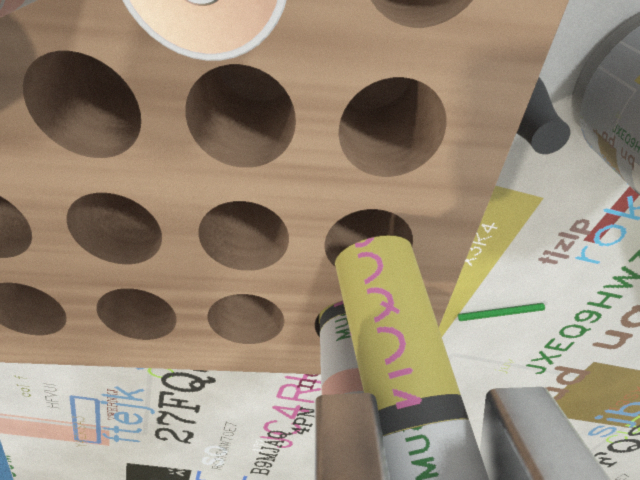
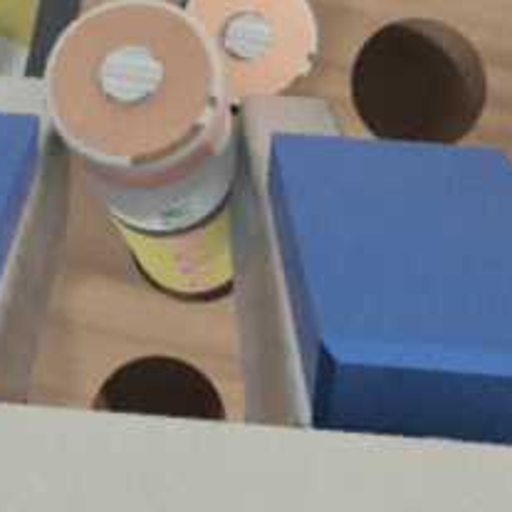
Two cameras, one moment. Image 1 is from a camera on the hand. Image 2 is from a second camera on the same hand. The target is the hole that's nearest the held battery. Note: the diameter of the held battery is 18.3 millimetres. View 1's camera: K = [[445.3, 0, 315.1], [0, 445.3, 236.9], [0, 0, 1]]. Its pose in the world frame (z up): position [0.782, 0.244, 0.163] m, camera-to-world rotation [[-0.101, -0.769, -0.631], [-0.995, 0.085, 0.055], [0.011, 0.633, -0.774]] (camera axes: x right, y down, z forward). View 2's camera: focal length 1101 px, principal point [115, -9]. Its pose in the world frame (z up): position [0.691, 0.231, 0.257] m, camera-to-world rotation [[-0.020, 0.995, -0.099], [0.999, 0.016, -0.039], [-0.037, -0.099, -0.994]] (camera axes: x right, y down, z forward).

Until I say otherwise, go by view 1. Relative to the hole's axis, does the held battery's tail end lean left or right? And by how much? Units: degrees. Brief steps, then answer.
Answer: Tip at [372, 255]
30 mm back along its center line: [408, 384]
If it were straight, that would be at [390, 364]
The difference has a component of 15.1 px right
At about 5.26 px/mm, that's 15.1 / 5.26 = 2.9 mm
Its tail end leans asin(2.9 / 30) = 6° that way, so its tip points left
So: 6° right
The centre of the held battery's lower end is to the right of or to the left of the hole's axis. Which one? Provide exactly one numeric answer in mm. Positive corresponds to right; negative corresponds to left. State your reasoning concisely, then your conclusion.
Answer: Tip at [372, 255], hole at [368, 244]
Gap along the axis ≈ 3.2 mm
Pushed straight in, it lands at [371, 246]
Its miss has a component of 2.4 px right
Scale that way ≈ 4.19 px/mm
Offset = 2.4 / 4.19 = 0.6 mm
So: 0.6
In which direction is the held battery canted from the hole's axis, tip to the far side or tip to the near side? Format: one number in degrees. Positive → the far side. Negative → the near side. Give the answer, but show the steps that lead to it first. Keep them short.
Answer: If it were straight, the held battery would be seen about 42° from end-on
It's seen about 63° from end-on
Its tail end leans 63 - 42 = 21° to the far side, so its tip points to the near side
So: -21
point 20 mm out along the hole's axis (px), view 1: [378, 307]
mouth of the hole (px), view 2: [195, 233]
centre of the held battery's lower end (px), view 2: [192, 232]
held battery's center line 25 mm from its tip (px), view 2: [174, 187]
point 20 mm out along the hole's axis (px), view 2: [200, 251]
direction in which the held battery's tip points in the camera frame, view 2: [0.16, 0.44, 0.89]
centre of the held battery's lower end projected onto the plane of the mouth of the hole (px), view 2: [191, 229]
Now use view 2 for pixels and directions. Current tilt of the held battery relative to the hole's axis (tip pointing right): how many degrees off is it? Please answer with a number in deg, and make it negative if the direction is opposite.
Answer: 7
